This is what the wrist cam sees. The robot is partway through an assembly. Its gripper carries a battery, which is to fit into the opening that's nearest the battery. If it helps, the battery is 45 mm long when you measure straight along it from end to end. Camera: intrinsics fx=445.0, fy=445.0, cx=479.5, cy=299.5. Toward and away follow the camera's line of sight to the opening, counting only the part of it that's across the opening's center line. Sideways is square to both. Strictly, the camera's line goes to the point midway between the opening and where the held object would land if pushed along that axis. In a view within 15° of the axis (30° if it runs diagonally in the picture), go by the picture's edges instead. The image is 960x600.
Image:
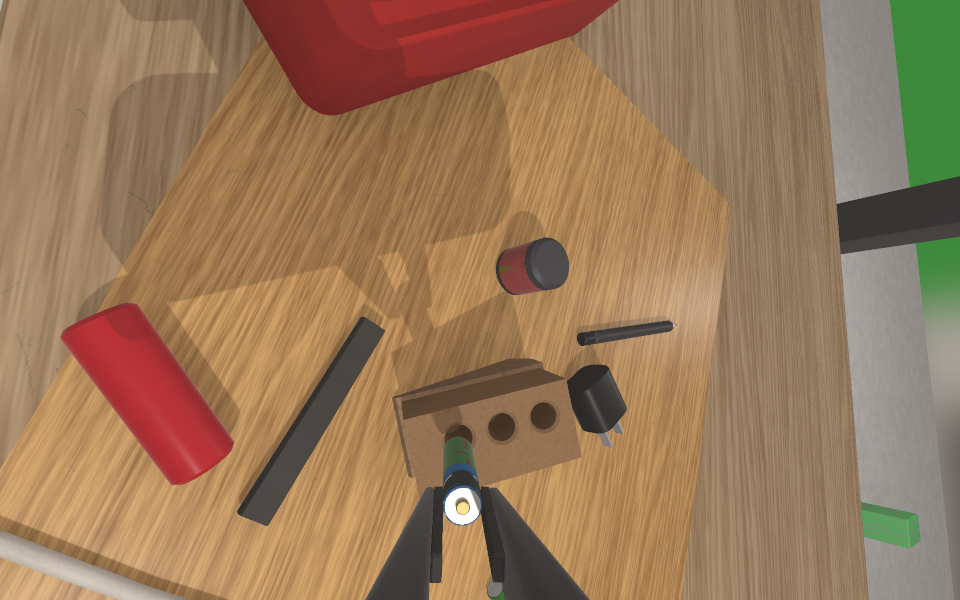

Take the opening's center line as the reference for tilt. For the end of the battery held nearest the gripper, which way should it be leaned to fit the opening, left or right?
right
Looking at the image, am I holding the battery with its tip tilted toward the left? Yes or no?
No
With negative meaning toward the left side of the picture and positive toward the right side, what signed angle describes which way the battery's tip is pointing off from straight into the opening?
+6°
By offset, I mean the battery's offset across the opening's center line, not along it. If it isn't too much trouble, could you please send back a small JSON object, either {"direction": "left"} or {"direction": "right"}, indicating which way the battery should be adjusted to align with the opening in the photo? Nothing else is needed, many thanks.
{"direction": "right"}
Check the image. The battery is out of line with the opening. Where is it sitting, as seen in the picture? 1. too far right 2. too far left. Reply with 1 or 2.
2
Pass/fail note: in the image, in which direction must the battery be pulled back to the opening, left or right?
Right
